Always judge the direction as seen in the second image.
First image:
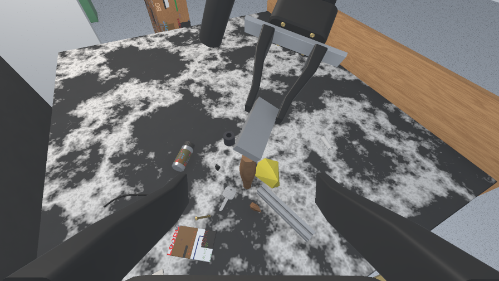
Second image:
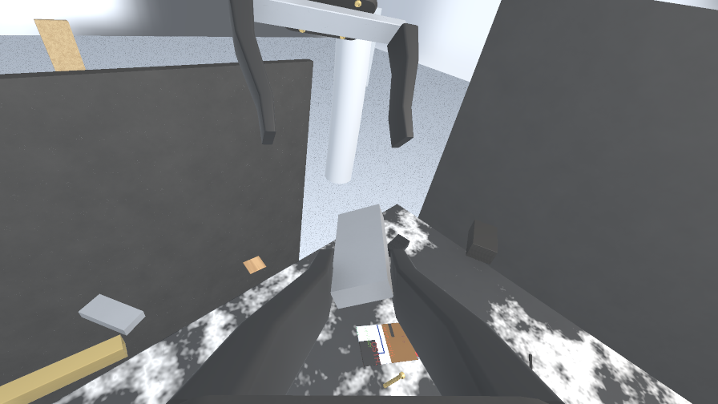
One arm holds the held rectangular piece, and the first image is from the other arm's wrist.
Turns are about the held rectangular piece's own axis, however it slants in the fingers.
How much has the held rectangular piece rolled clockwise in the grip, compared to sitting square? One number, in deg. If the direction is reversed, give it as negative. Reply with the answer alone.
-17
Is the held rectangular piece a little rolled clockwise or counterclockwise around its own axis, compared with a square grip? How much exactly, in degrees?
17° counterclockwise
